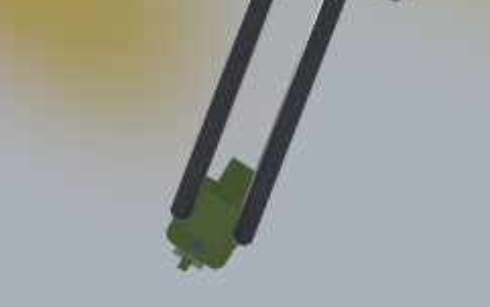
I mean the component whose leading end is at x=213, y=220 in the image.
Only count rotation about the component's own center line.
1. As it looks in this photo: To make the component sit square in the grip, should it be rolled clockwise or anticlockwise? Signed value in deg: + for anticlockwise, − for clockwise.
11
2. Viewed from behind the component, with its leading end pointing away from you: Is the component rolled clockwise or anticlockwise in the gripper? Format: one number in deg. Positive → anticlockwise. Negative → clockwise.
11
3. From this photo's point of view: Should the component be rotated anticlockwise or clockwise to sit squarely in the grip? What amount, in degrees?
anticlockwise, 11°
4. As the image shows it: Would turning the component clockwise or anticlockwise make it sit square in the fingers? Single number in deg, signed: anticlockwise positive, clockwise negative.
11
